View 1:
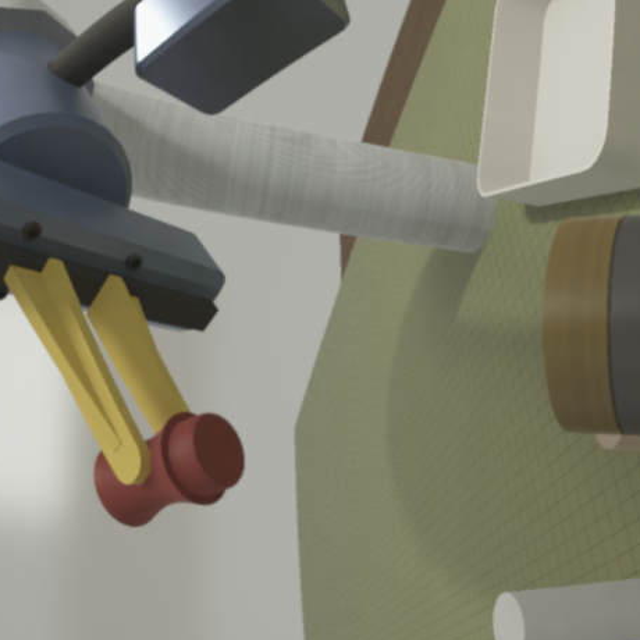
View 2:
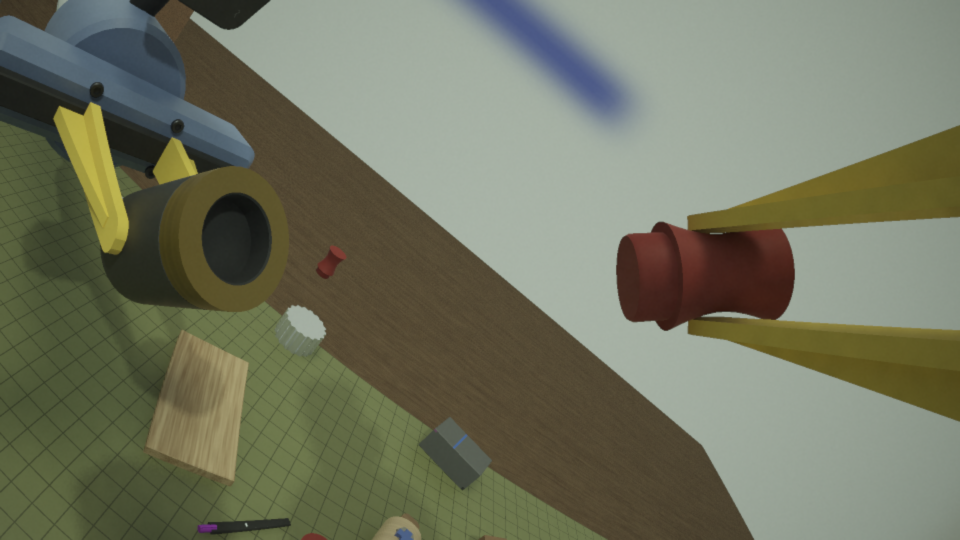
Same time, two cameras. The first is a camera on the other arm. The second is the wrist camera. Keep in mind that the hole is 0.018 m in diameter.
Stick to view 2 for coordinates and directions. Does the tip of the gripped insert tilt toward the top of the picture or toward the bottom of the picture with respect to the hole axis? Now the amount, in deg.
down, 2°
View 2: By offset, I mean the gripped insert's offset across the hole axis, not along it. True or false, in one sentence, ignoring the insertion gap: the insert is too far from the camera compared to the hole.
True, it is too far from the camera.
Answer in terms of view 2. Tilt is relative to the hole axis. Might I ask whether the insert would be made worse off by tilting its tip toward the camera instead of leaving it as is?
Yes
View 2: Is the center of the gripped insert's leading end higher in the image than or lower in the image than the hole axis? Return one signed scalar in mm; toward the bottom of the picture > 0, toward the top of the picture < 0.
9.1
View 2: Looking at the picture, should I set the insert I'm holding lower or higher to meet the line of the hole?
higher
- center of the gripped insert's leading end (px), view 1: [220, 449]
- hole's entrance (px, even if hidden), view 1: [574, 325]
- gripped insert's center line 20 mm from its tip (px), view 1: [154, 473]
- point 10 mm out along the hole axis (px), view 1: [506, 325]
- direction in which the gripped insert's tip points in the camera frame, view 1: [0.89, -0.36, -0.28]
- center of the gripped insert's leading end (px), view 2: [626, 278]
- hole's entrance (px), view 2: [238, 238]
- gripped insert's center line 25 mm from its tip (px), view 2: [748, 271]
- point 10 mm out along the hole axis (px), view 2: [270, 236]
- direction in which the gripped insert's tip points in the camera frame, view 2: [-1.00, 0.05, 0.01]
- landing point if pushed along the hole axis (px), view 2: [314, 278]
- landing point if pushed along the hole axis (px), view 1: [579, 490]
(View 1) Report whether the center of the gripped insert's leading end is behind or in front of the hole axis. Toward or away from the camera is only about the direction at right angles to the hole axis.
behind
